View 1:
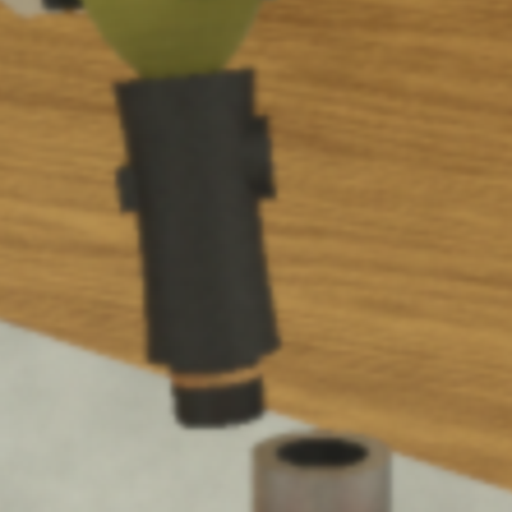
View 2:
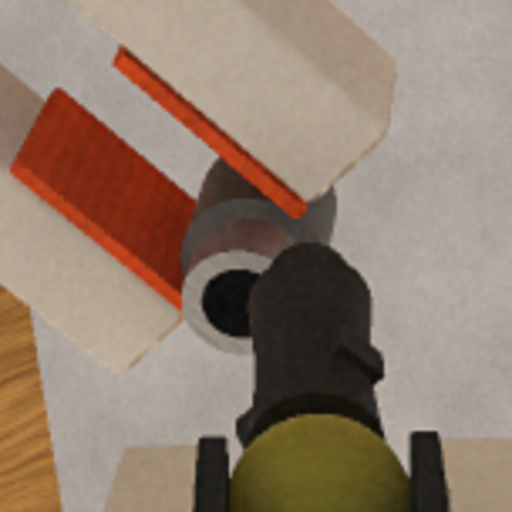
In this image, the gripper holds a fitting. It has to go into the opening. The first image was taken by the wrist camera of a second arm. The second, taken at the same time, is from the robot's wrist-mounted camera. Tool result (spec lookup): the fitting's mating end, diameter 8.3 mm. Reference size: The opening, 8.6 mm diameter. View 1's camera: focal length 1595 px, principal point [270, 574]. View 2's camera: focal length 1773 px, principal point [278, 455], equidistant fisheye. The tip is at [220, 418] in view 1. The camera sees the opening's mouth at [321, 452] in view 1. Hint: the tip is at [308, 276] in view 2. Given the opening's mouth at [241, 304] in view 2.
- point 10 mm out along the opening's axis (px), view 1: [322, 344]
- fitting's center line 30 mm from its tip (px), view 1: [182, 71]
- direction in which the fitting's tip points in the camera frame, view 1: [0.10, 0.94, 0.32]
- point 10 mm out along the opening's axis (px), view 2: [227, 356]
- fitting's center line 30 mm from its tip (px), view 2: [316, 452]
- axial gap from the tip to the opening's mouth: 2.8 mm
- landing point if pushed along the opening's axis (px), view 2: [311, 262]
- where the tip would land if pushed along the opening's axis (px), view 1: [221, 447]

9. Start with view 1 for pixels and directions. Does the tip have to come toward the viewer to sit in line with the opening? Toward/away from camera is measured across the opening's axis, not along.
yes

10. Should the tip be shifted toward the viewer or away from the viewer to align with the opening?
toward

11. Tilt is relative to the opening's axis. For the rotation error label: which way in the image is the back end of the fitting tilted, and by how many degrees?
Left, 5°

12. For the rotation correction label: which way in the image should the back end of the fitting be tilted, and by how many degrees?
Right, 5°

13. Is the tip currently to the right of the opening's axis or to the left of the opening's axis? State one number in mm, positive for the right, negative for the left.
-9.1

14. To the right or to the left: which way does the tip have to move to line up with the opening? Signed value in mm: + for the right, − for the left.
+9.1

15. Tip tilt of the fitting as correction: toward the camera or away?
As correction, the tip should be tilted 5° away from the camera.

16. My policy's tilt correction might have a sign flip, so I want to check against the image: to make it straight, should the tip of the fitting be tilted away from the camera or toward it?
The tip should be tilted away from the camera.

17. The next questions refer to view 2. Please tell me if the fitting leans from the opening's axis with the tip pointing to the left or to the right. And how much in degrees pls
left, 7°

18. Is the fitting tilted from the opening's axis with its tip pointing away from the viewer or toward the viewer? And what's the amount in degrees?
away, 2°

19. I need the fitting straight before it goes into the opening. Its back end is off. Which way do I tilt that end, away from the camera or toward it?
Away from the camera.
